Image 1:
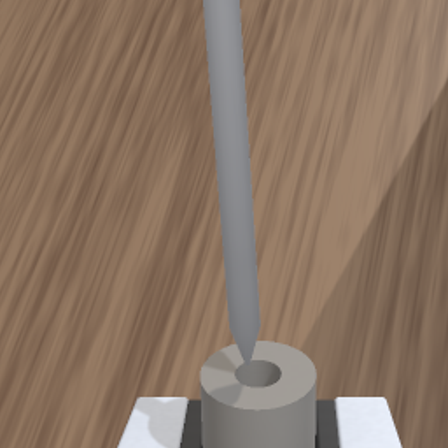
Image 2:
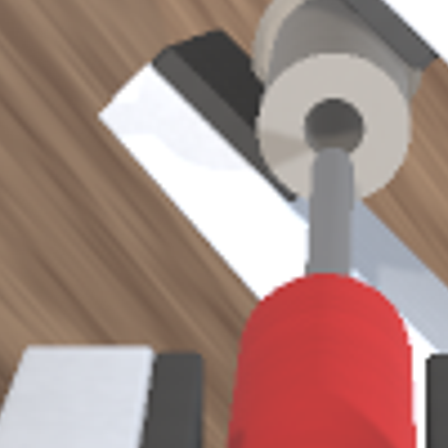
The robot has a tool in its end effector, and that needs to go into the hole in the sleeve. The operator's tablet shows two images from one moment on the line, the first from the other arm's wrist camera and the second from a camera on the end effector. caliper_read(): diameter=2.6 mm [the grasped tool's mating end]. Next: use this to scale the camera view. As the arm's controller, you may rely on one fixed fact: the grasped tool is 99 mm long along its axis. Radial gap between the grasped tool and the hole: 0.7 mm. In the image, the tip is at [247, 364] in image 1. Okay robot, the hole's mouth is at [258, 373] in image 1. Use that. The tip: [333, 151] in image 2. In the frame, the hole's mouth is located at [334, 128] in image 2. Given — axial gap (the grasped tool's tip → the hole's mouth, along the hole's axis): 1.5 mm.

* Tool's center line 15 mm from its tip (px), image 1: [236, 209]
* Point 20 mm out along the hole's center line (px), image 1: [255, 161]
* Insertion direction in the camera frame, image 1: [0.00, 0.92, 0.40]
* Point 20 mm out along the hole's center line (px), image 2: [329, 197]
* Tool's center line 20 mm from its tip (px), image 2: [329, 244]
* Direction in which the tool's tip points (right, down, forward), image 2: [0.02, -0.15, 0.99]
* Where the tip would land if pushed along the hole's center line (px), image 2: [333, 146]
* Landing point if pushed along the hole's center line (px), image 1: [247, 379]
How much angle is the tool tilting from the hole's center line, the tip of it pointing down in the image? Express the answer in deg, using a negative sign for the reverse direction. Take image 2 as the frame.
-4
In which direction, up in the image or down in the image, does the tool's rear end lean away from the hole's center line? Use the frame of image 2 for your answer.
Down
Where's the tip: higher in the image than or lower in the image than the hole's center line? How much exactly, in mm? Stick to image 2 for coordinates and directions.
Lower, 1.2 mm
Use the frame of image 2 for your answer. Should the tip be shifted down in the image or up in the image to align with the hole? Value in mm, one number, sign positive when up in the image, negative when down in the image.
1.2
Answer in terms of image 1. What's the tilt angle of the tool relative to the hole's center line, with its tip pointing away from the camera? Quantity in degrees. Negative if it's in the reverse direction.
3
